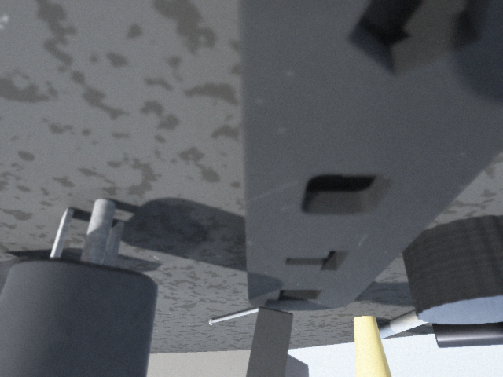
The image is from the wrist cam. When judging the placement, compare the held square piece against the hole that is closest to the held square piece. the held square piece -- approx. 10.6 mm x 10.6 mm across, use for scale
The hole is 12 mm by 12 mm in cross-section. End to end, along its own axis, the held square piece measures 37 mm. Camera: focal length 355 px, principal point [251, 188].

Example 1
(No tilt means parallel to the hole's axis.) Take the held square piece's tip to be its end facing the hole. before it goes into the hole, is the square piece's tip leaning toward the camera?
yes
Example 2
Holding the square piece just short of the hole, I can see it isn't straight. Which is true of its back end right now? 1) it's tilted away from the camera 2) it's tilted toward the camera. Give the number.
1
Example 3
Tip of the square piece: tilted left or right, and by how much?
Right by 12°
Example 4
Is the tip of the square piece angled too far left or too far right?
Too far right
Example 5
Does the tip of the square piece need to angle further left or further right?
Further left
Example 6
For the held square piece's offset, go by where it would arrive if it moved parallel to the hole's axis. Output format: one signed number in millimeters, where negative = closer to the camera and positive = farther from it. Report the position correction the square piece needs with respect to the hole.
-7.1
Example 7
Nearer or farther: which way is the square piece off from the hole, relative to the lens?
Farther
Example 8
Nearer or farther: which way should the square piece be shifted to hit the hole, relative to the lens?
Nearer
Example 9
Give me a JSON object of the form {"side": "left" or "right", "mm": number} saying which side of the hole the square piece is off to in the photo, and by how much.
{"side": "left", "mm": 7.6}
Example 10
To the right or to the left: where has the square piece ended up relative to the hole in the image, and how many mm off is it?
To the left, 7.6 mm
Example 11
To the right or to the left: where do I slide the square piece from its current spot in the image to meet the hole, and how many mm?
To the right, 7.6 mm
